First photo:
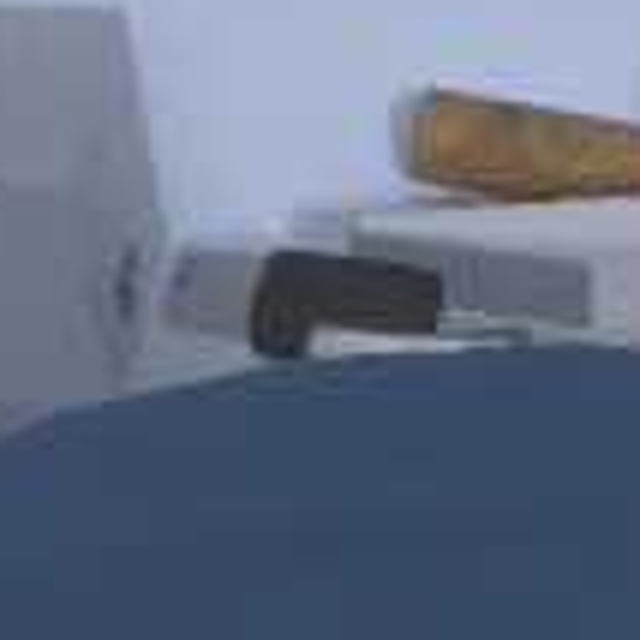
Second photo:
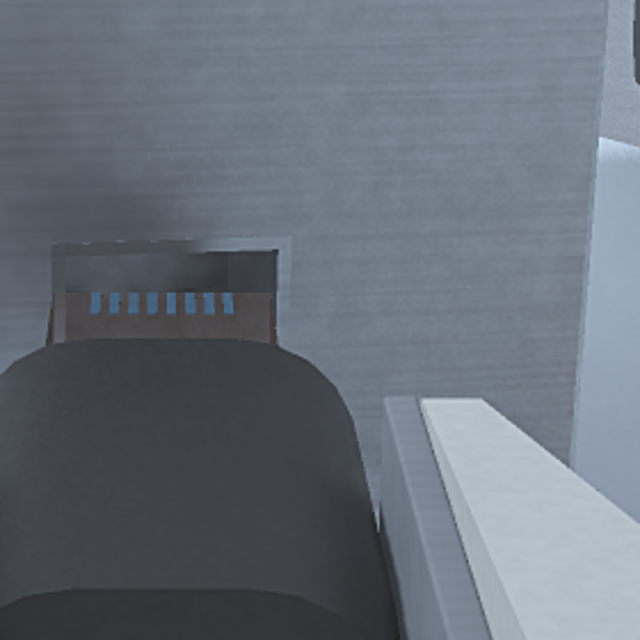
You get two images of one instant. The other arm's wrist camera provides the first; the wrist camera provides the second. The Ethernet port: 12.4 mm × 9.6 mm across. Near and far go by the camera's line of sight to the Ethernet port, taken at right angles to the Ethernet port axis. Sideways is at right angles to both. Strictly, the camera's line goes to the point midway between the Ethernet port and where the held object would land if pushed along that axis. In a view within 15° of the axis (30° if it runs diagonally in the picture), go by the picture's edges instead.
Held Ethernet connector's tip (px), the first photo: [174, 287]
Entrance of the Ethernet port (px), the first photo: [126, 281]
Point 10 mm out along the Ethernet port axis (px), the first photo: [187, 283]
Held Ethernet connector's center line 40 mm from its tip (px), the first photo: [423, 323]
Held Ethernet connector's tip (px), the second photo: [161, 348]
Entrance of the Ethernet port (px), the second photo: [171, 313]
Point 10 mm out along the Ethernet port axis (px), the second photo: [201, 375]
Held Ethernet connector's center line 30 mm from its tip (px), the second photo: [161, 595]
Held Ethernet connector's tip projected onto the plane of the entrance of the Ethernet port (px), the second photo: [139, 298]
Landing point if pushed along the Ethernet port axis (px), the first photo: [122, 285]

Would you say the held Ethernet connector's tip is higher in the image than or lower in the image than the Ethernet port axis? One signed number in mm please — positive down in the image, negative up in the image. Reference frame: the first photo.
0.7

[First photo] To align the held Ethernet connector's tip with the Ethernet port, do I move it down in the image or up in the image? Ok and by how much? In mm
Up, 0.7 mm

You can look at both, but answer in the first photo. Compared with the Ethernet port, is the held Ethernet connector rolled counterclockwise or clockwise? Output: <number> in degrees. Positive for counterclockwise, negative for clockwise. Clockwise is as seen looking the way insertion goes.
0.8

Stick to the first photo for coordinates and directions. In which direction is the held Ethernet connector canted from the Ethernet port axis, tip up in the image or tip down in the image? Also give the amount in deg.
Up, 6.0°

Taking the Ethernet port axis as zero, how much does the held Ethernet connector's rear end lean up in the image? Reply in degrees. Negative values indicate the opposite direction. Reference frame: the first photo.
-6.0

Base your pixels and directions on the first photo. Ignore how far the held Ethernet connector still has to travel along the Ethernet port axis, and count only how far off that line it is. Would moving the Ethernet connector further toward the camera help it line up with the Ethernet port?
No

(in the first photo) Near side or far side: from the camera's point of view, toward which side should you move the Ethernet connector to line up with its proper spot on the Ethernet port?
Far side

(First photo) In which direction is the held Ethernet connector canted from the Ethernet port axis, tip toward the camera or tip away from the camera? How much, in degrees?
Away, 6.7°

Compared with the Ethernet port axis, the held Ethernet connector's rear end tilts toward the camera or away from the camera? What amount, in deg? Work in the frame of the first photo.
Toward, 6.7°

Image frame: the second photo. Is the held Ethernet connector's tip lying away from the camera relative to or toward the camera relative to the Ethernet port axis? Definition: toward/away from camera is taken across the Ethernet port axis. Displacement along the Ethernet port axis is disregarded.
Toward
